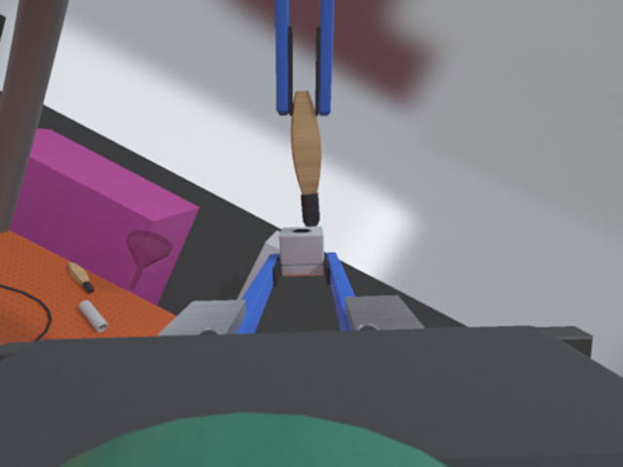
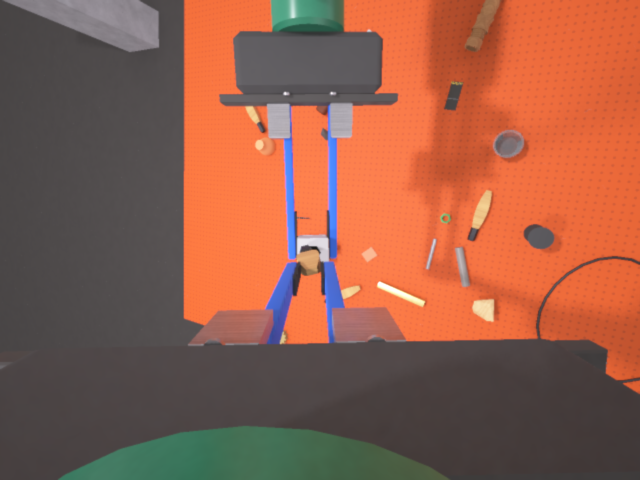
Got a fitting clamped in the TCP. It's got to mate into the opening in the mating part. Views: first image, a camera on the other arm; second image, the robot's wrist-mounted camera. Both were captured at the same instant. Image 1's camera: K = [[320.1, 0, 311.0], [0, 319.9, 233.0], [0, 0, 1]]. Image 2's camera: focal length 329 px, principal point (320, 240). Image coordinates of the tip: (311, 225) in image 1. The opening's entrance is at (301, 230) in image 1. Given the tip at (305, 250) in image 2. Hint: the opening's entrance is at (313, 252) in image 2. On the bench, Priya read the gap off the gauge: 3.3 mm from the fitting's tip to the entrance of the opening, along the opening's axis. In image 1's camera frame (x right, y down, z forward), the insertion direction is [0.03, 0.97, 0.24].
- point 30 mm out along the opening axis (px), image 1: (299, 178)
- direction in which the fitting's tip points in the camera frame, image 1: [0.07, 0.97, 0.23]
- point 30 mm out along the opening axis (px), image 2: (314, 260)
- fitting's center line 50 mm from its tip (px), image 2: (309, 263)
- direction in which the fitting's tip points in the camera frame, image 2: [-0.09, -0.14, 0.99]
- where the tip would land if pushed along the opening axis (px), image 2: (305, 249)
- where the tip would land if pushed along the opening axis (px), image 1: (312, 231)
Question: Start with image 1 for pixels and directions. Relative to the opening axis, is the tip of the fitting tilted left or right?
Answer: right
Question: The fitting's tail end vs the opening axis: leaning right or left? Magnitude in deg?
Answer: left, 3°
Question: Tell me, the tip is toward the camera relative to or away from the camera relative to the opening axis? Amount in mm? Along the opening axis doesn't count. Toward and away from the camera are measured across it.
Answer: toward, 2.6 mm
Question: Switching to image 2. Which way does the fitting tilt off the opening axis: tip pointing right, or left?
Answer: left
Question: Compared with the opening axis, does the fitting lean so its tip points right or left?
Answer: left
